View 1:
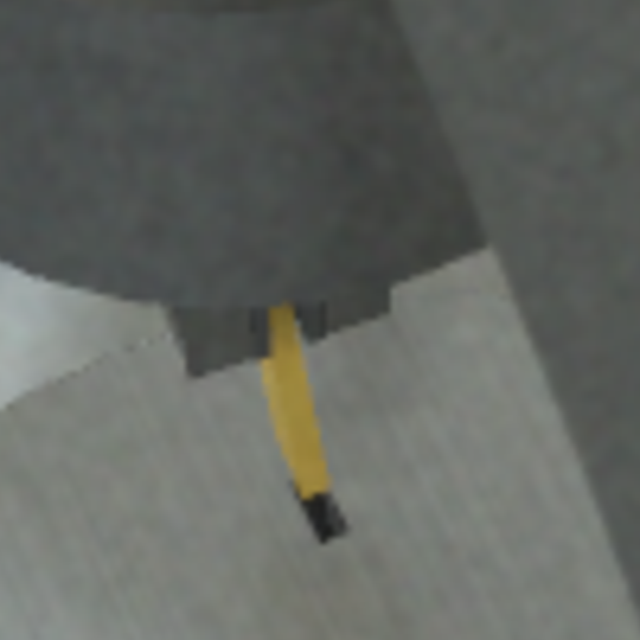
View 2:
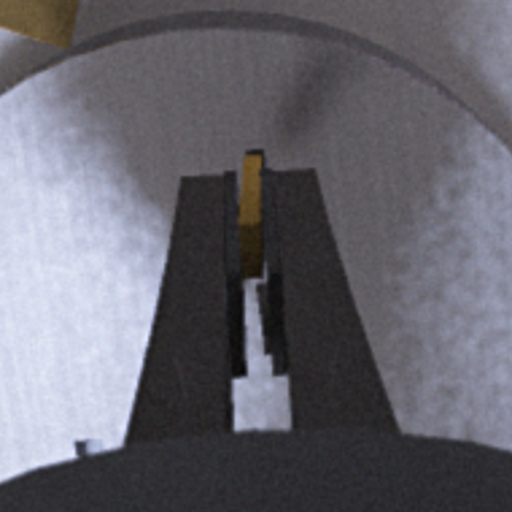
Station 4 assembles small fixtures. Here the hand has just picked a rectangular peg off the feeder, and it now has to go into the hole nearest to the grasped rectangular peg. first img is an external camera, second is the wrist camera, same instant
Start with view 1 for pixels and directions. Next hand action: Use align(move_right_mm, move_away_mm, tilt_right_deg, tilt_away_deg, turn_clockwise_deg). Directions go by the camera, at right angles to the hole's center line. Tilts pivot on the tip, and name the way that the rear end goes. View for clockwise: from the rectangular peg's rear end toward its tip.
align(0.6, -0.4, 0, 0, -3)
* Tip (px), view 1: [303, 461]
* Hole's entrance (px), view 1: [319, 507]
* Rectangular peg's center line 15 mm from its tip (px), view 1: [282, 368]
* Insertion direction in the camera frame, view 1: [0.01, 0.56, 0.83]
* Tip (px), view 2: [253, 178]
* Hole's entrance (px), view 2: [257, 172]
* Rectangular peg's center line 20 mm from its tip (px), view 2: [252, 208]
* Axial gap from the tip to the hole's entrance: 7.1 mm
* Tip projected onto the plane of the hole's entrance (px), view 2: [254, 169]
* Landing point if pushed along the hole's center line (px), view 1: [312, 504]
